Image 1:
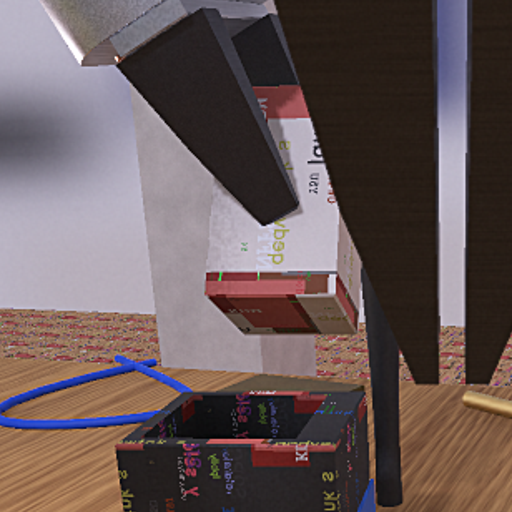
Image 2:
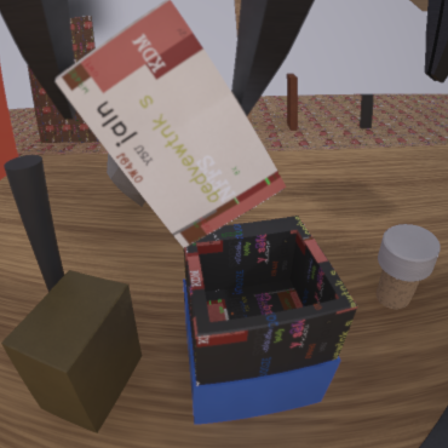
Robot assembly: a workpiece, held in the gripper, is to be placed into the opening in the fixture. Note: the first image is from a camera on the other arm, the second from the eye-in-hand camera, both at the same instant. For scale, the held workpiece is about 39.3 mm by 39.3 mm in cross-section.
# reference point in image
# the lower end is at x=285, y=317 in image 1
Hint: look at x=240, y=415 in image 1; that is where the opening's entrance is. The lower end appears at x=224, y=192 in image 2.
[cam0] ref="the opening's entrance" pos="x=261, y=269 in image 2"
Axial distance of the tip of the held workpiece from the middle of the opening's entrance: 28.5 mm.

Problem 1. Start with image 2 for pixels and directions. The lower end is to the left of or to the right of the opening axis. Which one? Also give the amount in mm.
15.2 mm left
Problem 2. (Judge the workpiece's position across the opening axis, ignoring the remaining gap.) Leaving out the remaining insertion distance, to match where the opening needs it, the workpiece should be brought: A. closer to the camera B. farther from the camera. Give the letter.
A
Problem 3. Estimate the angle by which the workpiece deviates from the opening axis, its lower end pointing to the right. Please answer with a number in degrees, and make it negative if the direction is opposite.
28
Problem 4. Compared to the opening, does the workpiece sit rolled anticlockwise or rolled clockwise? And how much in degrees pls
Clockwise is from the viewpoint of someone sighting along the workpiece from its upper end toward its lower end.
0°
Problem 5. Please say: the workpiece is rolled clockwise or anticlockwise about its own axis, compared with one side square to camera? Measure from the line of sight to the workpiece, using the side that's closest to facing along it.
Clockwise
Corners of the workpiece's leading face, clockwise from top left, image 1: x=207, y=297, x=333, y=296, x=355, y=334, x=244, y=334
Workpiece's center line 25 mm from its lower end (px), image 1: x=290, y=242
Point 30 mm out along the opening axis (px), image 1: x=231, y=320
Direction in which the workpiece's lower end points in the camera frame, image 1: [-0.03, 0.98, -0.20]
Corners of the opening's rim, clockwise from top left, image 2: x=196, y=243, x=297, y=229, x=339, y=298, x=210, y=322
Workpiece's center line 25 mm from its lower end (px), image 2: x=189, y=140
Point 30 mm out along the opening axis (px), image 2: x=266, y=203
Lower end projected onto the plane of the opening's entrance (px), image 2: x=224, y=253
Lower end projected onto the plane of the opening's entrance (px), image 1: x=292, y=404
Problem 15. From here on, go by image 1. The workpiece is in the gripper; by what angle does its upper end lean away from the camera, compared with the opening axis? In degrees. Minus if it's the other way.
28
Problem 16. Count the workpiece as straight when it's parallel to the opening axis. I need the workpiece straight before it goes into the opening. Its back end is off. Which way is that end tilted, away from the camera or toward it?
Away from the camera.
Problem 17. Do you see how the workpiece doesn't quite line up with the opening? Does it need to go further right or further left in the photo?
It needs to go further left.
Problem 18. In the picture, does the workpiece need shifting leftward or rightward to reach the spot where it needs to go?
It needs shifting leftward.
